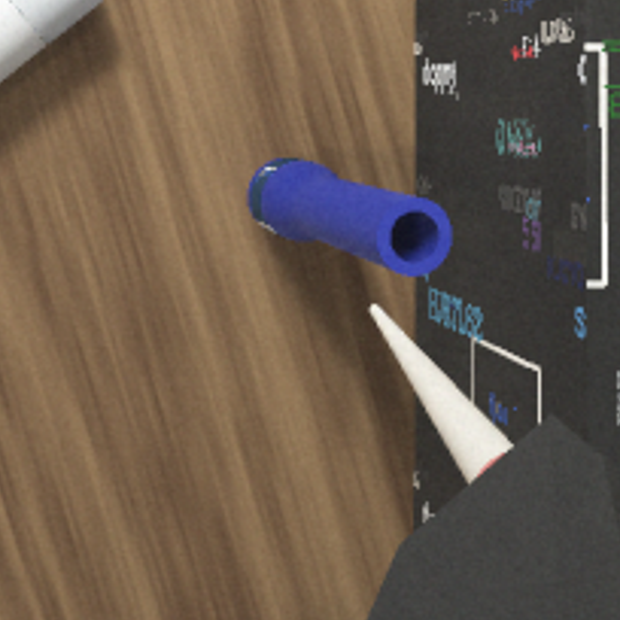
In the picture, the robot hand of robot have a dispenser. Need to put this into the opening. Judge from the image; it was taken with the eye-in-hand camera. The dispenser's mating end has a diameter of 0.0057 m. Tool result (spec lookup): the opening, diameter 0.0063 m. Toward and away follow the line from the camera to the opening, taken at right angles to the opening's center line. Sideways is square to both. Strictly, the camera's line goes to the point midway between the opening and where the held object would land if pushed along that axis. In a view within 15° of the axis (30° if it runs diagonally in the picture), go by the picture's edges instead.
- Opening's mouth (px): (414, 236)
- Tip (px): (374, 309)
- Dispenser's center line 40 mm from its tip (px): (473, 441)
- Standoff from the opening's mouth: 7 mm
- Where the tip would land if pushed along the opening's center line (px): (360, 302)
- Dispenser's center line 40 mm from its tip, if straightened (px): (477, 363)
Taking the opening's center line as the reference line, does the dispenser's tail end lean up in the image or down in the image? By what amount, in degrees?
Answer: Down, 9.6°
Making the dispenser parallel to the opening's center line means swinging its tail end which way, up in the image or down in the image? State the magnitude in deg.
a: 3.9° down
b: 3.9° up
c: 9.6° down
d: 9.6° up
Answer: d
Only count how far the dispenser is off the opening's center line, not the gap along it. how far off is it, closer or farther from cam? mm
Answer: closer, 3 mm
